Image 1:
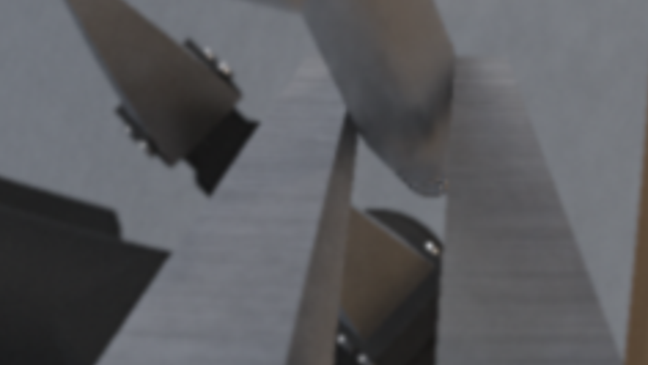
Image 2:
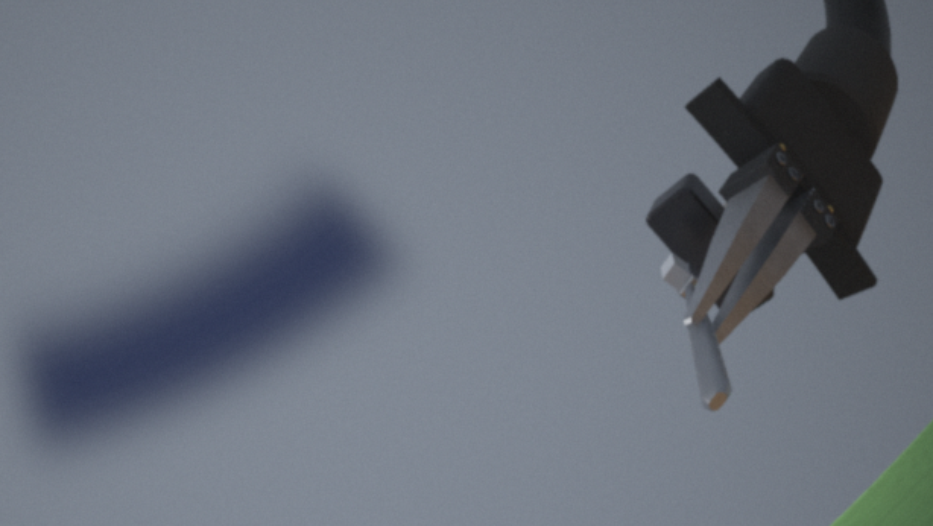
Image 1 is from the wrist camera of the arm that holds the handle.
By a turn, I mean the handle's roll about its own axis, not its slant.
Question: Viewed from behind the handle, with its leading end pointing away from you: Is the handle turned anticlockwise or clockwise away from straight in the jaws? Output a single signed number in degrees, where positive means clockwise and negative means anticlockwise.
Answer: 13
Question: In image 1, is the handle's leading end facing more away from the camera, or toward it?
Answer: away
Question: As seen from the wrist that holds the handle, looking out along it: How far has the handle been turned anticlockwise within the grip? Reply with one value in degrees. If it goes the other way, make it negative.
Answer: -13
